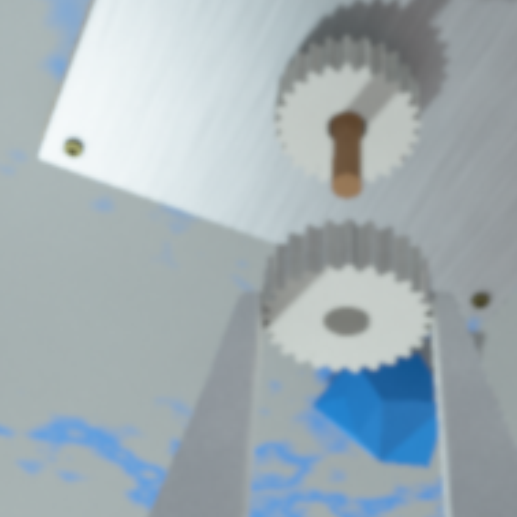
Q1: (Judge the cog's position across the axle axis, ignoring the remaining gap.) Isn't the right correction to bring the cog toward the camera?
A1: Yes
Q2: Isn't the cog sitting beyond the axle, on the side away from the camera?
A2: Yes
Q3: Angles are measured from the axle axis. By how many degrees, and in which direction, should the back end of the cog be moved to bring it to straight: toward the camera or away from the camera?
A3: 5°, toward the camera
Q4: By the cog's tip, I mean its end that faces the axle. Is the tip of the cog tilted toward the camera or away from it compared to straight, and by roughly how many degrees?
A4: Toward the camera, 5°
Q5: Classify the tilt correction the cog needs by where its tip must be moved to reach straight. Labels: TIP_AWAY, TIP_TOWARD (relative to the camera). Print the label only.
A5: TIP_AWAY
